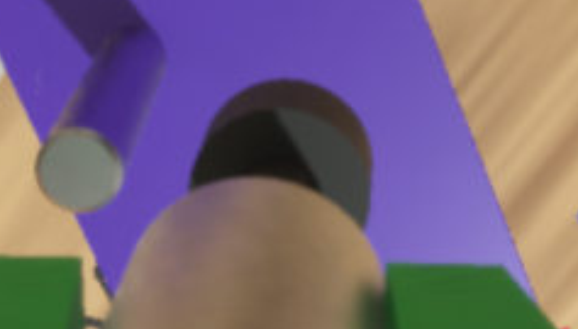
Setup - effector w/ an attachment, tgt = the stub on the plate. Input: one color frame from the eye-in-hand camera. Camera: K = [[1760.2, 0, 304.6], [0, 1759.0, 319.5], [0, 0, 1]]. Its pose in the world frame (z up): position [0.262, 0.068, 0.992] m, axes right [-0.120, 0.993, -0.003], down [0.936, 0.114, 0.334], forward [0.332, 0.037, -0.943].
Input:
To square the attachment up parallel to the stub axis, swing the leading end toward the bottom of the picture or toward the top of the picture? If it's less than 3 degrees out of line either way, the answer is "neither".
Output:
neither
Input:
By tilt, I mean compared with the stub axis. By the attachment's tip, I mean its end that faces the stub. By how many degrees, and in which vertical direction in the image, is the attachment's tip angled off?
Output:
2° up
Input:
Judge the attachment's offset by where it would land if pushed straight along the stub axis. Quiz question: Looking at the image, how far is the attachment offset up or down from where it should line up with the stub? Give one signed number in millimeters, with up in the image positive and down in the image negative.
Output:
+3.8 mm
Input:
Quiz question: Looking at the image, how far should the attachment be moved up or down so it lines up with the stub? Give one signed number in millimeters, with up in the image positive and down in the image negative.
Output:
-3.8 mm
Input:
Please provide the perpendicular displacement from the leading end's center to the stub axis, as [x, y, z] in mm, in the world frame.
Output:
[6.3, -20.4, 0.0]
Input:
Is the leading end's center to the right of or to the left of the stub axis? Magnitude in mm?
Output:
right, 21.0 mm
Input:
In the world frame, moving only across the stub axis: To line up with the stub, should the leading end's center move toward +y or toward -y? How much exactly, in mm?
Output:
-y, 20.4 mm
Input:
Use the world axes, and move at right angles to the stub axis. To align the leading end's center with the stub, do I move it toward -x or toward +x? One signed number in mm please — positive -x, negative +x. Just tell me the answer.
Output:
-6.3
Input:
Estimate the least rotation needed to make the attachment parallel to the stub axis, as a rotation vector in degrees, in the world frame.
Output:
[-3, -2, 0]
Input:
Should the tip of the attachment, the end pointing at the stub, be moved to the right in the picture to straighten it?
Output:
No
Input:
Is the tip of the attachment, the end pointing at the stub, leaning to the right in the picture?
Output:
Yes
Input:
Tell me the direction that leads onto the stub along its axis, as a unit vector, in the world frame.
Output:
[0.00, 0.00, -1.00]
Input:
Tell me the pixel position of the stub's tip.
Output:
[77, 172]
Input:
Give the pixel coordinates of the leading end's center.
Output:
[287, 161]
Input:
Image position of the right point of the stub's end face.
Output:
[115, 172]
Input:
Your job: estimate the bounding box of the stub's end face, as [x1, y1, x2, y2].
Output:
[40, 135, 115, 208]
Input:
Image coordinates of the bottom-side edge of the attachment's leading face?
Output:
[287, 243]
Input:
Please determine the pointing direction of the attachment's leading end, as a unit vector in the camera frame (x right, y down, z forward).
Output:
[0.05, -0.36, 0.93]
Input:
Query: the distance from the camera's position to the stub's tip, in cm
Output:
17.7 cm
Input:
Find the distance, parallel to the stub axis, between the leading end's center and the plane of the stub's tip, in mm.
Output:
10.5 mm
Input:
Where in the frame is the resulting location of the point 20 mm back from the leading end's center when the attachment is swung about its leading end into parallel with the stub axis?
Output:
[283, 222]
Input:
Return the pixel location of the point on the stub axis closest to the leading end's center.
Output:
[63, 201]
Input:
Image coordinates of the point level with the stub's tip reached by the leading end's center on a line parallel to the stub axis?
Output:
[288, 135]
